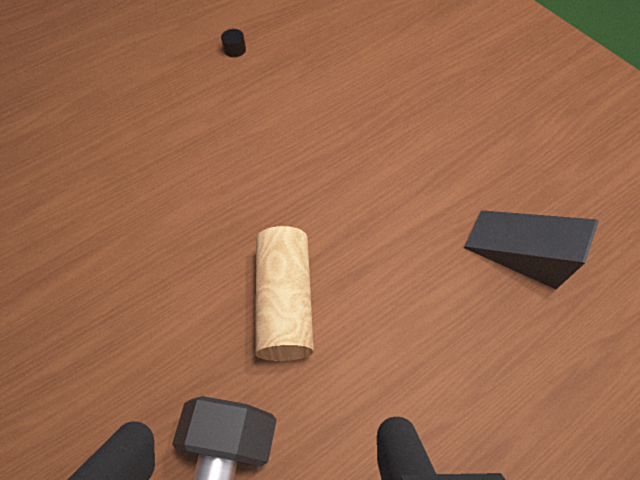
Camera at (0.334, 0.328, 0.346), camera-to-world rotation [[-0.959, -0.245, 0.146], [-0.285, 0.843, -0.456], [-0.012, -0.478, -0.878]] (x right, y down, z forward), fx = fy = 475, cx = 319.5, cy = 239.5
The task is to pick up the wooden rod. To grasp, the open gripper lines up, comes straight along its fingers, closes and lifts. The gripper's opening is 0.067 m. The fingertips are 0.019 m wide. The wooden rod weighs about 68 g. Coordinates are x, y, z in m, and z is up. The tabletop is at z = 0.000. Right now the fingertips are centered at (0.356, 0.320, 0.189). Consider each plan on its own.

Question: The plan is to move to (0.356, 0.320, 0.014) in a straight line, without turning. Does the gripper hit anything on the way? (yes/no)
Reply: yes

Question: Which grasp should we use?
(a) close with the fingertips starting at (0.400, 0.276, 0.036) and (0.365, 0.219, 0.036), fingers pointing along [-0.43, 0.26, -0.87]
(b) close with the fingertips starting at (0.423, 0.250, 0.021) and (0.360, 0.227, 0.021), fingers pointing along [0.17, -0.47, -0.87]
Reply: (b)

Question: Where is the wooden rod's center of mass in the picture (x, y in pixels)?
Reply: (283, 292)

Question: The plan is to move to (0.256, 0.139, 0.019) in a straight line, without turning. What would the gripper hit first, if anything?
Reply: The plastic wedge

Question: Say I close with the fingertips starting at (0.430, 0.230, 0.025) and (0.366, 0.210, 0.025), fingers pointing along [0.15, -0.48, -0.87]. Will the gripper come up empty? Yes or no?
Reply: No

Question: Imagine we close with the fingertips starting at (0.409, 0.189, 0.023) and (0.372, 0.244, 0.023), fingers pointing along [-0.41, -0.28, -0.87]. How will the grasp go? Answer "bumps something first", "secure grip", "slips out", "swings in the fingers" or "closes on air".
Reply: bumps something first
